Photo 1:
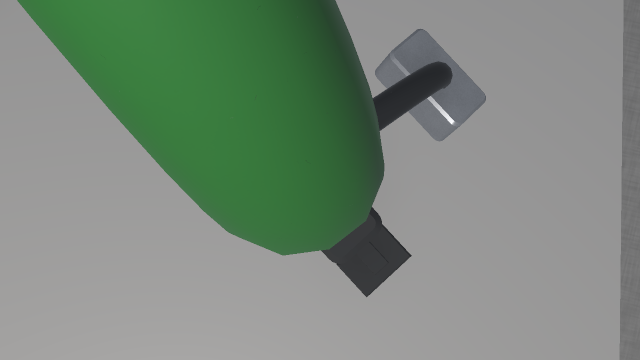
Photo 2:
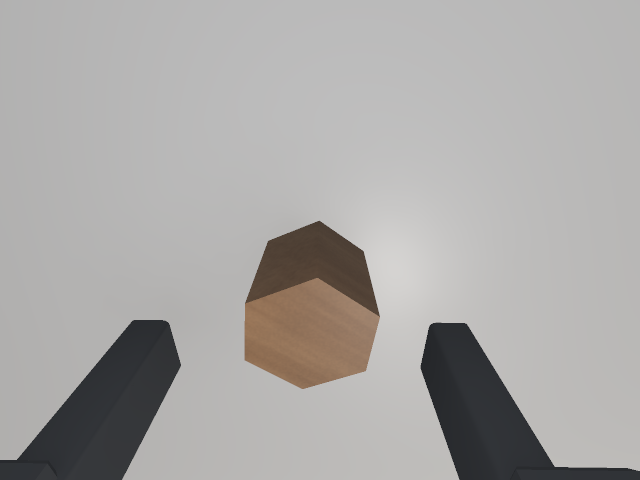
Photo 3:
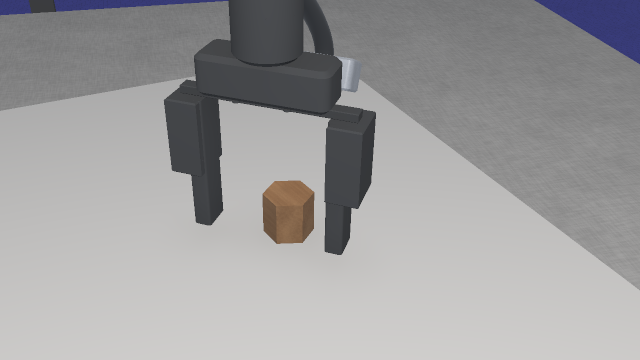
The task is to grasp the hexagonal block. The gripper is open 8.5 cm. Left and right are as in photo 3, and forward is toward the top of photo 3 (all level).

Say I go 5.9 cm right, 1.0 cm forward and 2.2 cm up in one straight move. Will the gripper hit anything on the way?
Yes
